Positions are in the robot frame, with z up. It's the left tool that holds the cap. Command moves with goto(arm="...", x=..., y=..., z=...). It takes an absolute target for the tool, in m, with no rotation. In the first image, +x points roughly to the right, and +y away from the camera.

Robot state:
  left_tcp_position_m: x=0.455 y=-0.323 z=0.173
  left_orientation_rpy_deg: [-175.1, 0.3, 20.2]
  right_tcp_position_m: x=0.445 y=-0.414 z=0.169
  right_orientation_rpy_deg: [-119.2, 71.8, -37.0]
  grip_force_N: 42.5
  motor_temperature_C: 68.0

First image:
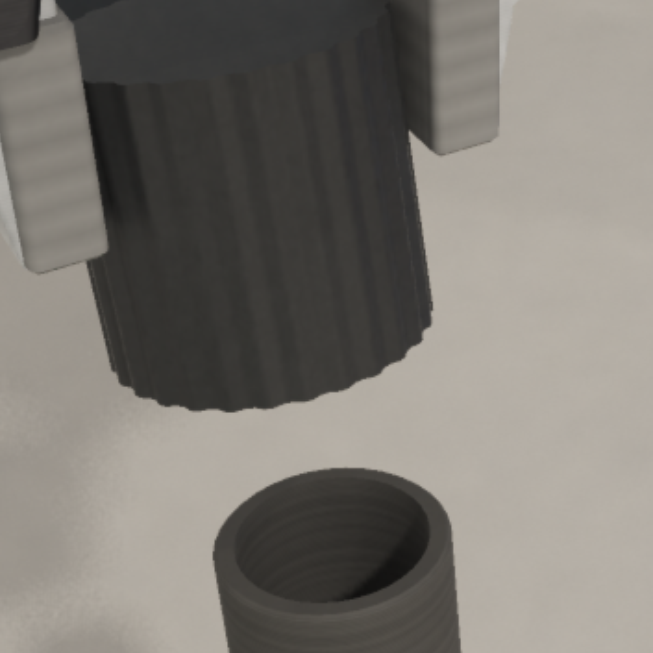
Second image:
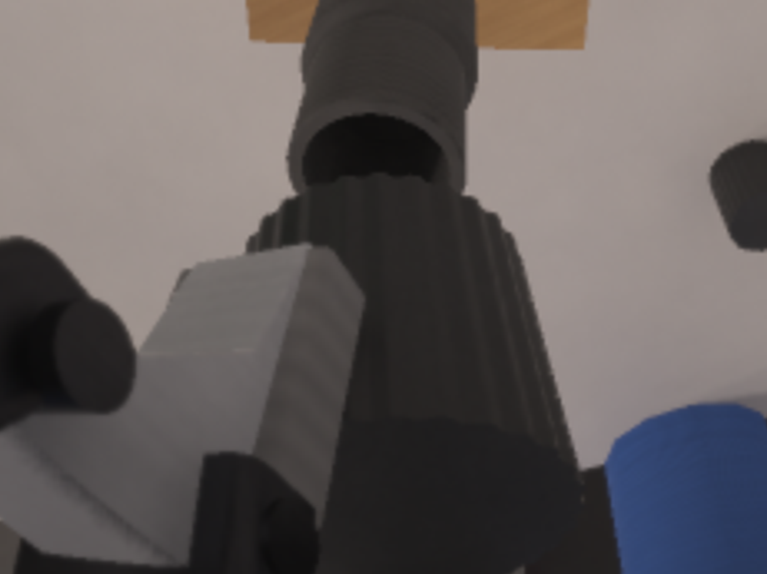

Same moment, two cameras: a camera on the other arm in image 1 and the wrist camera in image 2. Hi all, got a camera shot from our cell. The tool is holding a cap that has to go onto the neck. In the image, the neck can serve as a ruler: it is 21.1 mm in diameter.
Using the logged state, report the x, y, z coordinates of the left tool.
x=0.455 y=-0.323 z=0.173

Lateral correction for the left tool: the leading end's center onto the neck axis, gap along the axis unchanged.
goto(arm="left", x=0.458, y=-0.325, z=0.173)
